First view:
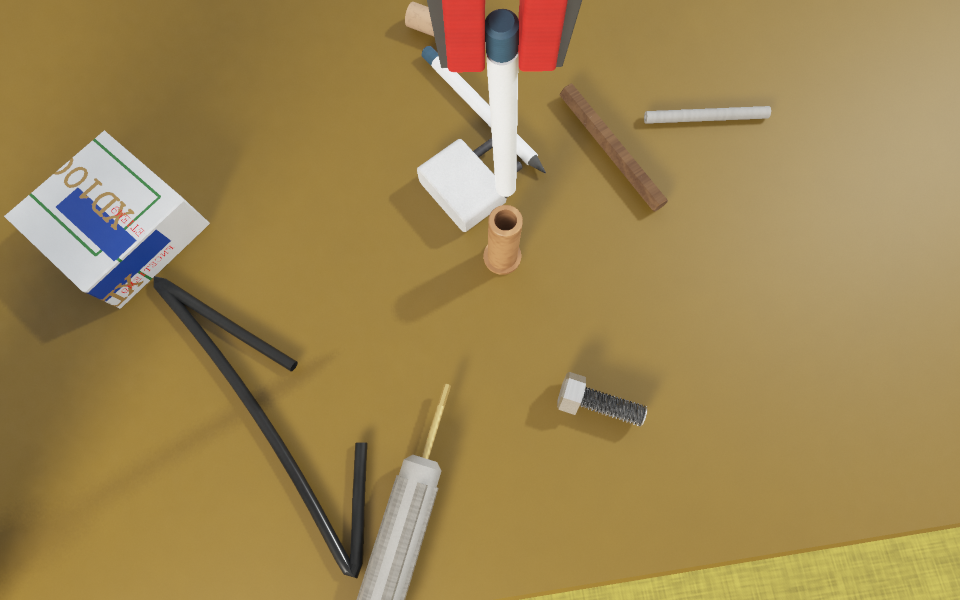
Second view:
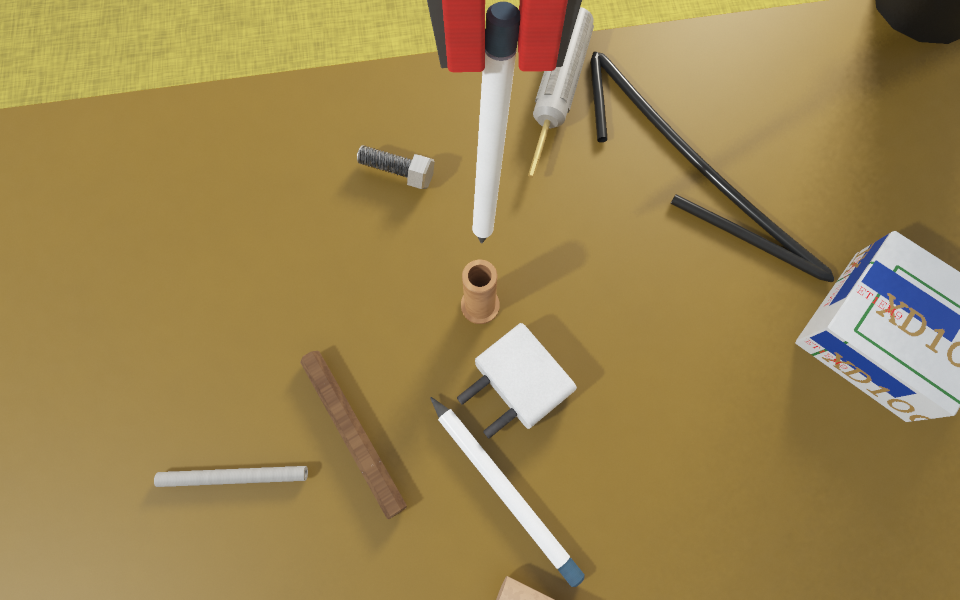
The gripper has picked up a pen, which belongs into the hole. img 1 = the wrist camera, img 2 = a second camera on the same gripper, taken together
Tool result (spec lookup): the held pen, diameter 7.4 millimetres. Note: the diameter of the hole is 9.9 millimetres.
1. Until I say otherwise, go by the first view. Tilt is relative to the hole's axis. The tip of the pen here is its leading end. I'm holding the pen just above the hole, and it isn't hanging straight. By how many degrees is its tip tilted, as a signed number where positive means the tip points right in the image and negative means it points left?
2.3°

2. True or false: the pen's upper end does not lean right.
true

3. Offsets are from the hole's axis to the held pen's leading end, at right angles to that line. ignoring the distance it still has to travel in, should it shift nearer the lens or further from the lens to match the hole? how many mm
further from the lens, 3.3 mm

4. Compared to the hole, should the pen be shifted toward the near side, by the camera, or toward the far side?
Toward the far side, 3.3 mm.

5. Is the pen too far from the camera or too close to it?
Too close to the camera, by 3.3 mm.

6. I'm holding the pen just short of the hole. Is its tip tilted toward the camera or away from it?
Away from the camera.
